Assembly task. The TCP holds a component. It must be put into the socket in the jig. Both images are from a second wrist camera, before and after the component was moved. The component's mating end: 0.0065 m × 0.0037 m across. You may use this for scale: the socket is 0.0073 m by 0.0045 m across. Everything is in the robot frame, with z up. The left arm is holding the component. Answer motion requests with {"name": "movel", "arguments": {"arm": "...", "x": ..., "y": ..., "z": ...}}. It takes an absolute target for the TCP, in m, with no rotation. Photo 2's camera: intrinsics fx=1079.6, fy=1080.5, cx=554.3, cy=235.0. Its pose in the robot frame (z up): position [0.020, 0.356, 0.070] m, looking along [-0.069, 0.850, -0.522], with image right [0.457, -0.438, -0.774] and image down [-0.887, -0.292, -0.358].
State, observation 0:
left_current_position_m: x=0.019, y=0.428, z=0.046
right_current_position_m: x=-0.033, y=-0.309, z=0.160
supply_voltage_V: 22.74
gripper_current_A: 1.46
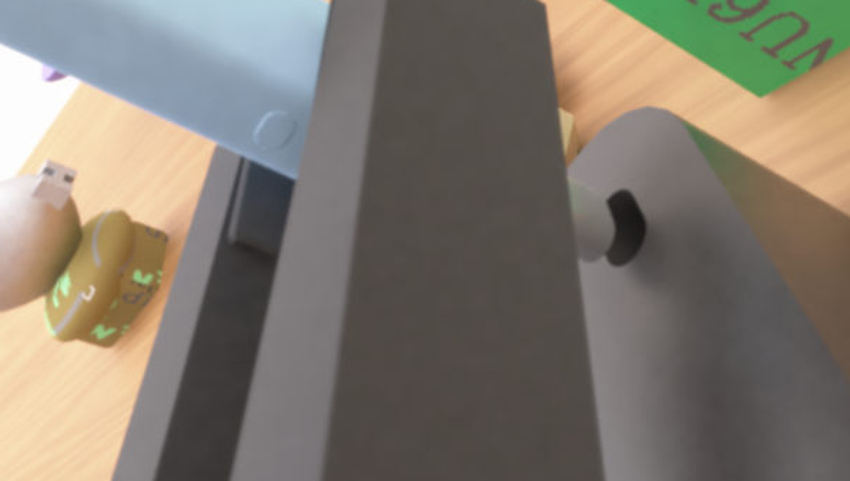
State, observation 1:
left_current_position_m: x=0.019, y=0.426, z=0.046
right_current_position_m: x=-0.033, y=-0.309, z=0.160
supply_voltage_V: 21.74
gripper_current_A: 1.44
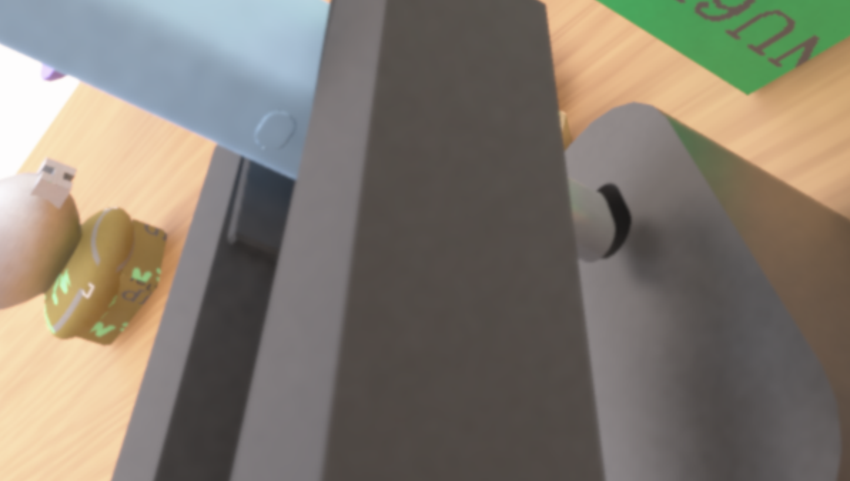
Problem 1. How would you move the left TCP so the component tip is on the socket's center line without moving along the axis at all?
{"name": "movel", "arguments": {"arm": "left", "x": 0.020, "y": 0.429, "z": 0.046}}

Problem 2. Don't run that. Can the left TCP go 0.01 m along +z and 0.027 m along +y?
{"name": "movel", "arguments": {"arm": "left", "x": 0.019, "y": 0.453, "z": 0.056}}
